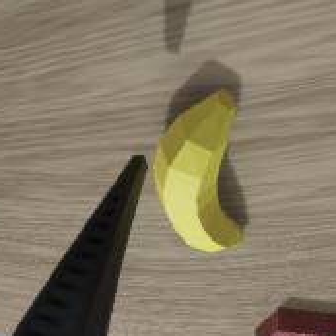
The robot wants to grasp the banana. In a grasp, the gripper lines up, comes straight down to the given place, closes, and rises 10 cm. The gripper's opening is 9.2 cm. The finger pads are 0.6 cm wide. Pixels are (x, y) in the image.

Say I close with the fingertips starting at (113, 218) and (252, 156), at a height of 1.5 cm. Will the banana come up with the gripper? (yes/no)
no
